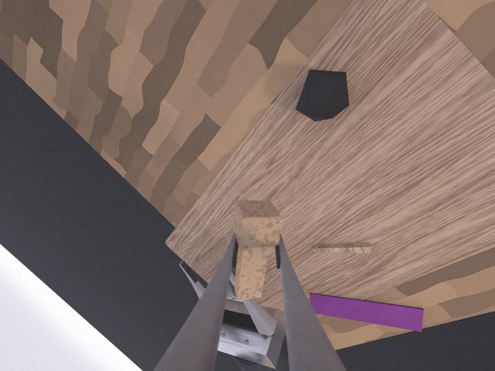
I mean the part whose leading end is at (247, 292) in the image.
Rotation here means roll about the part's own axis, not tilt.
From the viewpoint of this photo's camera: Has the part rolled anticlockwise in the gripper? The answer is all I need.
yes
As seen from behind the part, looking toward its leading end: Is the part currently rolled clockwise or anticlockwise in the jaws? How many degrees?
anticlockwise, 16°
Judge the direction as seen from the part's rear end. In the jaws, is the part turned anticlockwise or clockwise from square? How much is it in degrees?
anticlockwise, 16°
